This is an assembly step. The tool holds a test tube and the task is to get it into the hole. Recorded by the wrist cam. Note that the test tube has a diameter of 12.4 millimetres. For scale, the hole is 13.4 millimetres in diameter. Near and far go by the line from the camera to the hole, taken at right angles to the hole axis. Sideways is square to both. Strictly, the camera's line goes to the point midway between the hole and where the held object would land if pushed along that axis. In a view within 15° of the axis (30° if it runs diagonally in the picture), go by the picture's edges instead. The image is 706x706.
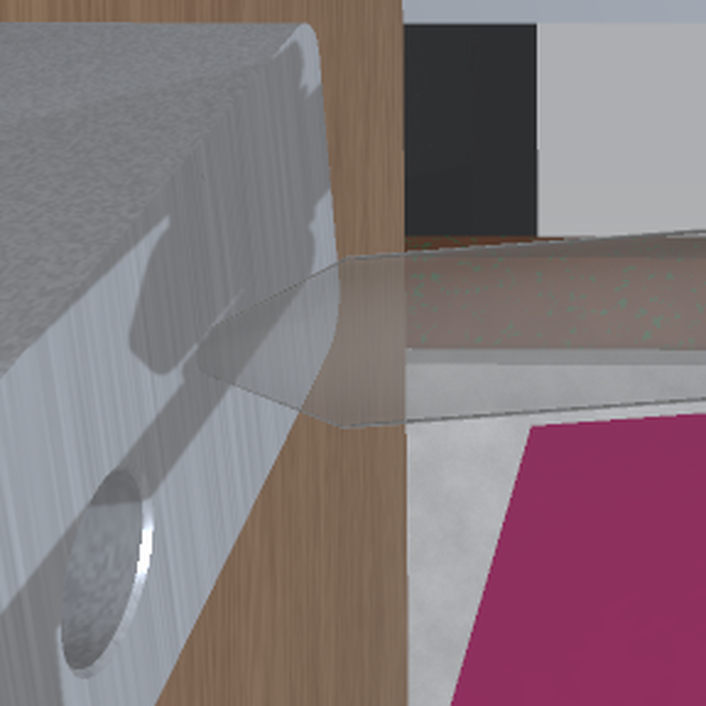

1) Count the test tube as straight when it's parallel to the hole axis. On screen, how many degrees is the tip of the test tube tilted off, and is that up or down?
4°, down

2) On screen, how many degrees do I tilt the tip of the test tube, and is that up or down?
4°, up

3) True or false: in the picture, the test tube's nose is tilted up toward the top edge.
False

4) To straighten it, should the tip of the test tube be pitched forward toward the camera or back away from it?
The tip should be pitched forward toward the camera.

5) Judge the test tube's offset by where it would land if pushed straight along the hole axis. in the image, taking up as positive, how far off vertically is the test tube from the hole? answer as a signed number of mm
+15.0 mm

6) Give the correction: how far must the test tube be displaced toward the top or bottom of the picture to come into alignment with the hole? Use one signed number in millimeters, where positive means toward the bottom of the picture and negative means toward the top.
+15.0 mm

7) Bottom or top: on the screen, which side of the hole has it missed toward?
top
